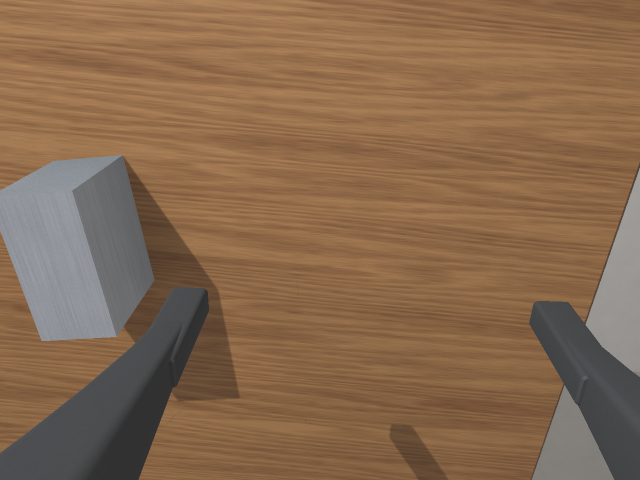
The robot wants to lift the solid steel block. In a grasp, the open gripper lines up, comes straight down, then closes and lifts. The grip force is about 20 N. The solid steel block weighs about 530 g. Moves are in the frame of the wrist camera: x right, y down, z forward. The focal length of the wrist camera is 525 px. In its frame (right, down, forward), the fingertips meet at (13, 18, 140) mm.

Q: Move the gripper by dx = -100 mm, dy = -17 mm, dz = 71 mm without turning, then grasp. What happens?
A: It's held firmly, and lifts cleanly.
